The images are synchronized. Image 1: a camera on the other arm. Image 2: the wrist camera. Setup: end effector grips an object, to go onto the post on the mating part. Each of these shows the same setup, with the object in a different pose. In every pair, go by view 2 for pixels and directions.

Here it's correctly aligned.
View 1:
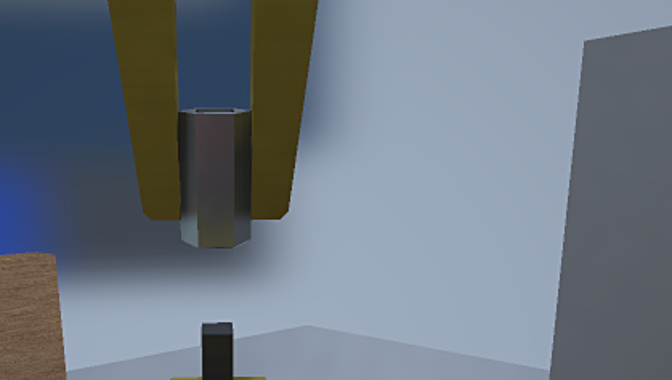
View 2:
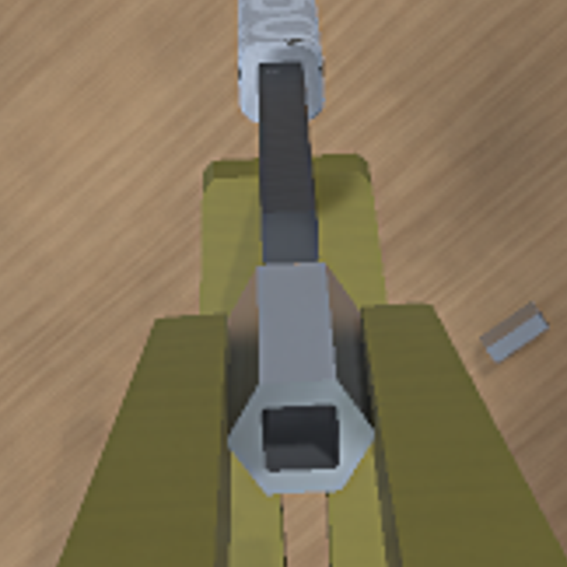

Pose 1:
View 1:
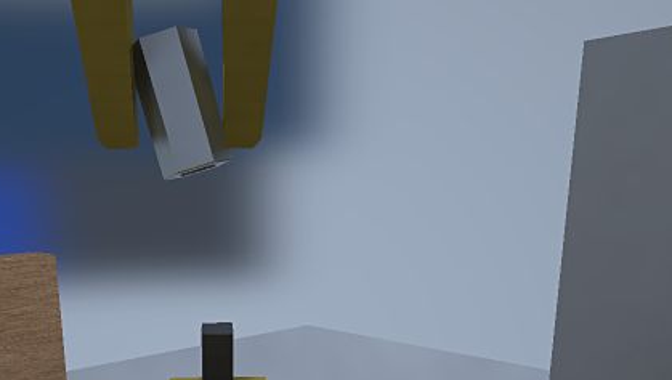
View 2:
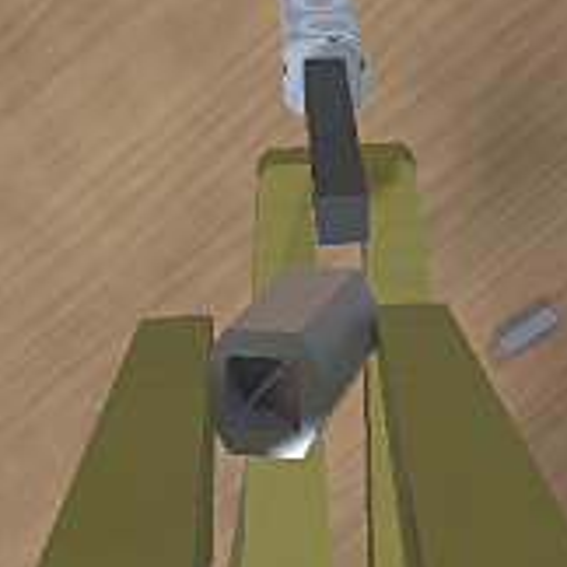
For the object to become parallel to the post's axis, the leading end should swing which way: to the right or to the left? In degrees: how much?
left, 15°
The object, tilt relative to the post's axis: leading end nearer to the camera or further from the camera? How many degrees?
further, 14°
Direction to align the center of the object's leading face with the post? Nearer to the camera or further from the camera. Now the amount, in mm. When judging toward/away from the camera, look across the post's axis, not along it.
further, 3.1 mm
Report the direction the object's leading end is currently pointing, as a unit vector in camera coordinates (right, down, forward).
[0.23, -0.29, 0.93]

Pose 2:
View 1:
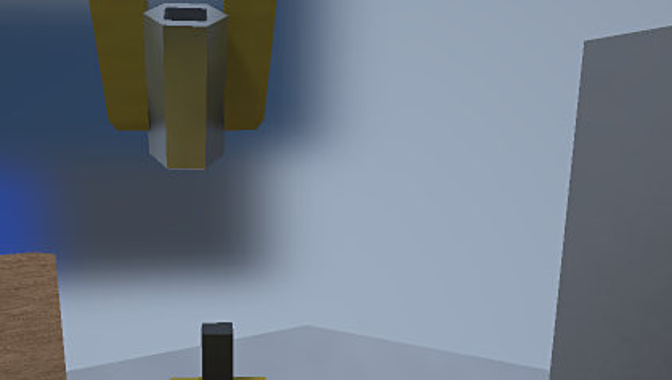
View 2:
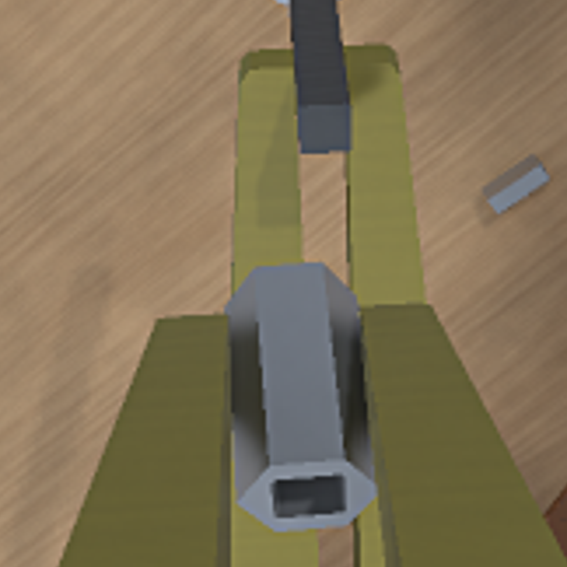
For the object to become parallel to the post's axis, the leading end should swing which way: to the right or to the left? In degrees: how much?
right, 1°
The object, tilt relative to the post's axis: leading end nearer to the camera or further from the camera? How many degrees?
nearer, 17°
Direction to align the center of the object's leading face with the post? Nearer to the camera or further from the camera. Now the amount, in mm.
nearer, 1.0 mm
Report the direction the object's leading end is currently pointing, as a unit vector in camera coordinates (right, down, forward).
[-0.09, -0.80, 0.59]
